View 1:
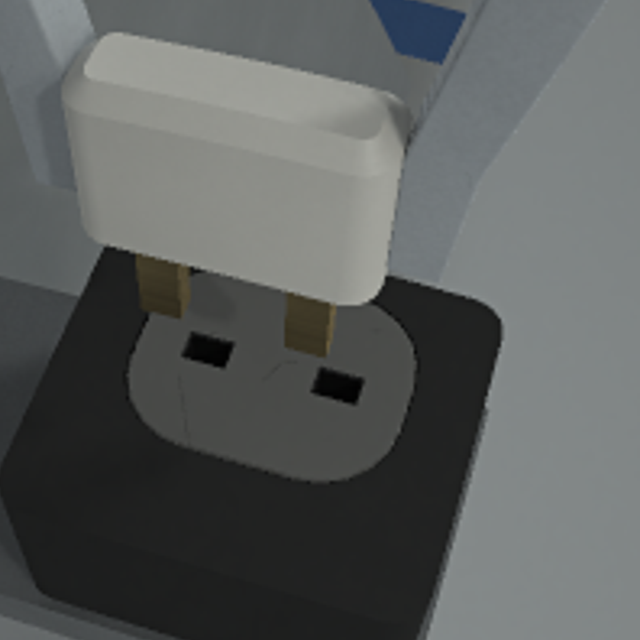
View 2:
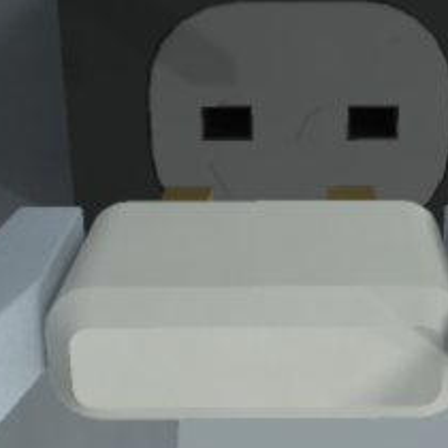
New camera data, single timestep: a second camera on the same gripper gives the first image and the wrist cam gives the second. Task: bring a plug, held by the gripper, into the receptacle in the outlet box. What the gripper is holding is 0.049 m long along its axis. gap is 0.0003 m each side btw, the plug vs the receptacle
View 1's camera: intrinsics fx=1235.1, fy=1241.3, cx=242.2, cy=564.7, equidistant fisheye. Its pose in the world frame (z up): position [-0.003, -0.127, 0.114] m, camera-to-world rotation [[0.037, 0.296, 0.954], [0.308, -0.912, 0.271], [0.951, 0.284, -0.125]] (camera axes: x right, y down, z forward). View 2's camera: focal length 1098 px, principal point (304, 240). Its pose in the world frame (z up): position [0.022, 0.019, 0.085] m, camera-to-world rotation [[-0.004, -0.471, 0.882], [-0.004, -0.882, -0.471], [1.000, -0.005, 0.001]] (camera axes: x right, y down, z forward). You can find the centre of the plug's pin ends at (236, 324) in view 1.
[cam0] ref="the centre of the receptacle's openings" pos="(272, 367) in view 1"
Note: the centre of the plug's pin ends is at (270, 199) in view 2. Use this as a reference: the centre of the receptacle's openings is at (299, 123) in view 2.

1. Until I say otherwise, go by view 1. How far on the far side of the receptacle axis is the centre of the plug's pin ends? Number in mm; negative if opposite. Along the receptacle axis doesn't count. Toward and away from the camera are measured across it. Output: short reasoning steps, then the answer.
View 1: tip at (236, 324), receptacle at (272, 367)
View 2: tip at (270, 199), receptacle at (299, 123)
Let g be the gap along the axis, d the offset away from view 1's camera, and s the offset to the right in view 1
s ≈ -5.6 mm
In view 1 it looks 6.1 mm out along the axis: 0.54 g + 0.84 d + 0.02 s = 6.1
In view 2 it looks 10.4 mm out along the axis: 0.26 g - 0.92 d - 0.29 s = 10.4
Solving: g = 18.3 mm, d = -4.4 mm
Answer: -4.4
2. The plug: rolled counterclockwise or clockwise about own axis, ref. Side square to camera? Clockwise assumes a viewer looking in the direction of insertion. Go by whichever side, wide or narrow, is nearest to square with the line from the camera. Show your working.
Across its tip, its midline runs from (146, 300) to (328, 349)
Square to the camera, that would run from (140, 325) to (332, 324)
So it's rolled about 19° clockwise
Answer: clockwise
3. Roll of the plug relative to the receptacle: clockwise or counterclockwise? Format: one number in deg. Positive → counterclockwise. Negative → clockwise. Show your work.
Across its tip, its midline runs from (146, 300) to (328, 349)
Matched to the receptacle, that would run from (146, 300) to (328, 349)
So it's rolled about 0°
Answer: 0
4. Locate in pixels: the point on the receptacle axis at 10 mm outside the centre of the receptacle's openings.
(273, 332)
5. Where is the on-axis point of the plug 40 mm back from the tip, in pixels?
(235, 136)
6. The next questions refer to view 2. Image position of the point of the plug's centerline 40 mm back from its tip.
(260, 325)
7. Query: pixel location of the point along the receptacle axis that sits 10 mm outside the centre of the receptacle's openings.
(299, 141)
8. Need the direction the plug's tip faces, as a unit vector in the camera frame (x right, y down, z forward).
[0.00, -0.36, 0.93]
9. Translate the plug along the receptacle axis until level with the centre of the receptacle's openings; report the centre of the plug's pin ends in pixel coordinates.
(273, 160)
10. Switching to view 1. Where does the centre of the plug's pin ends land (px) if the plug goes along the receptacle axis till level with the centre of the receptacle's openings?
(237, 389)
